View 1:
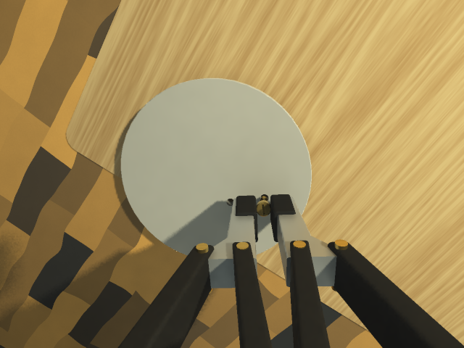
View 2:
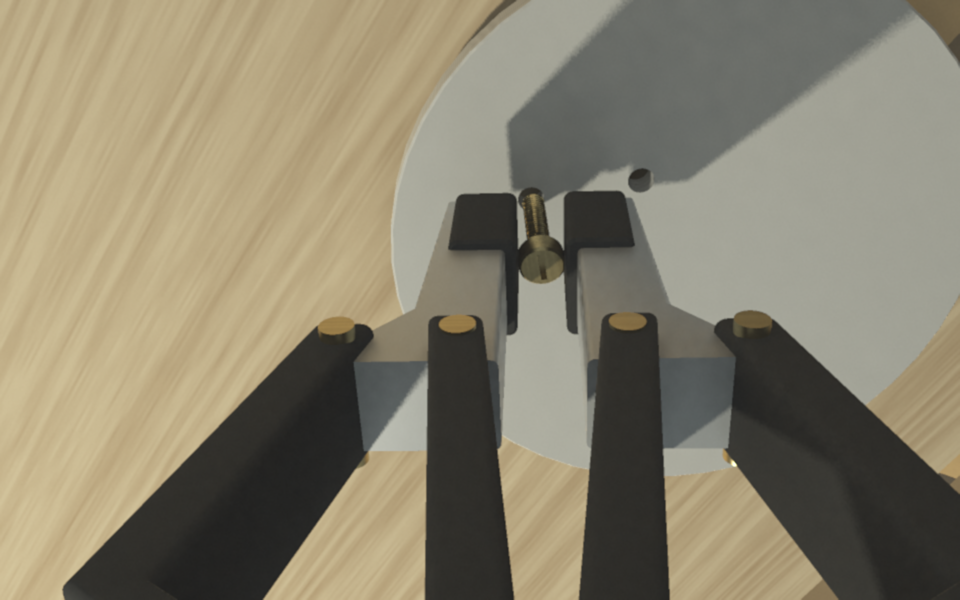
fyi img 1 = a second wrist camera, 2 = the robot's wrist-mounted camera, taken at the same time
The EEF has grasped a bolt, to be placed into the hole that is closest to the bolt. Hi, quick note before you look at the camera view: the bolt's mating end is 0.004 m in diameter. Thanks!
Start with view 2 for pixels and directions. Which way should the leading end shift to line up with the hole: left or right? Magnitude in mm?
0 mm
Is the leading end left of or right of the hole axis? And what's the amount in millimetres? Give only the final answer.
0 mm
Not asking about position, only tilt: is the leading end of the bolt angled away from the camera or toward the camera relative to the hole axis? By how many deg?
8 degrees toward
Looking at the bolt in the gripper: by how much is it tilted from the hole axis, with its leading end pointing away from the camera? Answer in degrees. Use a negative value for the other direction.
-8
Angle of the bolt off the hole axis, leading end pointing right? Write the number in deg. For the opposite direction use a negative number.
1
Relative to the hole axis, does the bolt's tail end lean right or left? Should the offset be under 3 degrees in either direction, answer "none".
none
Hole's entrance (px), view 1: (264, 198)
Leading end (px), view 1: (263, 199)
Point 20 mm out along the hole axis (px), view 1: (264, 213)
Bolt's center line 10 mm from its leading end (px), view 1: (263, 204)
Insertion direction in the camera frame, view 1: [0.12, -0.32, 0.94]
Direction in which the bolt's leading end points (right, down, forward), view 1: [0.12, -0.19, 0.97]
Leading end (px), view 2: (533, 202)
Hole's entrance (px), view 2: (531, 199)
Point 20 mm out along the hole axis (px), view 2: (540, 252)
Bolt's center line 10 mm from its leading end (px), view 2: (537, 235)
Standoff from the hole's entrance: 2 mm
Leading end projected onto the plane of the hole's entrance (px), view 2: (532, 199)
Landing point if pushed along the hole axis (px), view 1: (264, 198)
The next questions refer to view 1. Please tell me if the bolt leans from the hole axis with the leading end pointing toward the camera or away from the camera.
Away
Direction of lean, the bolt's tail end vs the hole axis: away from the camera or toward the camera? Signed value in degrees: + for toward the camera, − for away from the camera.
8
